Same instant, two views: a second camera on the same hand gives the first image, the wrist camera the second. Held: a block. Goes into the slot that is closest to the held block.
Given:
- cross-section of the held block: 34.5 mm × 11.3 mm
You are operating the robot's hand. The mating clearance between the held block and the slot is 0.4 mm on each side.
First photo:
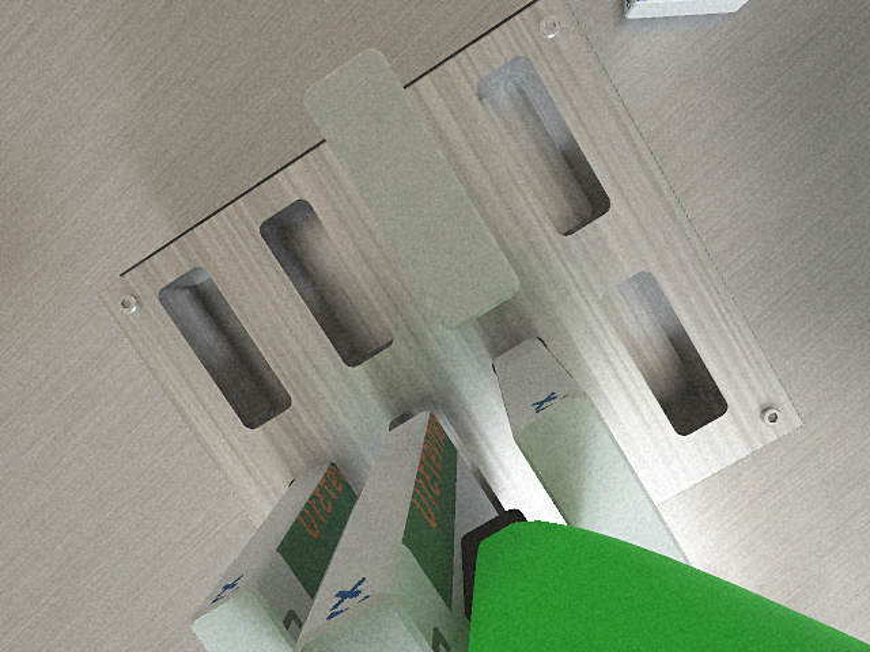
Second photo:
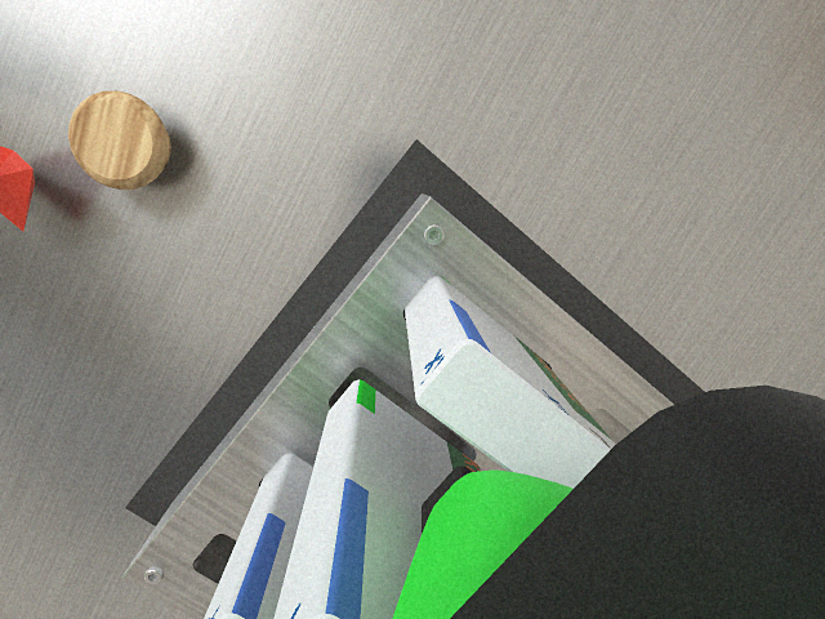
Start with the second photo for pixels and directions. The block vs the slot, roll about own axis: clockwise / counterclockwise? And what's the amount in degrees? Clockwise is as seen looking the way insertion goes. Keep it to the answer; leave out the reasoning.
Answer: 0 degrees

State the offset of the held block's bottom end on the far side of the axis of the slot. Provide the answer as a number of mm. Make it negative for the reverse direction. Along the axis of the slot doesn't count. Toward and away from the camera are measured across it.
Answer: 0.0
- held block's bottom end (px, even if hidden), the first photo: [451, 490]
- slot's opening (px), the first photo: [452, 478]
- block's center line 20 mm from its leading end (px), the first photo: [448, 540]
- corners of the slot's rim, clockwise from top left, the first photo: [384, 425], [432, 396], [518, 531], [471, 558]
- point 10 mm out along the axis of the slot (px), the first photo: [451, 499]
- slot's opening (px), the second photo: [404, 429]
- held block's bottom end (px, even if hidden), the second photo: [405, 441]
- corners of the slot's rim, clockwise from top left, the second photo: [358, 363], [480, 453], [446, 490], [324, 404]
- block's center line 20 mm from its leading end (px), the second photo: [409, 496]
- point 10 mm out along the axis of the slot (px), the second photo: [405, 451]
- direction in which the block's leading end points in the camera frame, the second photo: [-0.07, -0.24, 0.97]
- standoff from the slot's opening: 5.9 mm
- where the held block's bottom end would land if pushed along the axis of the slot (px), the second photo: [404, 429]
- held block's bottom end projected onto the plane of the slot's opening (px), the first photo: [452, 478]

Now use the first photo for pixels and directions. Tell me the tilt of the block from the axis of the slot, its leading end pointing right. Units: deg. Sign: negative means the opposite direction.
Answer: 0
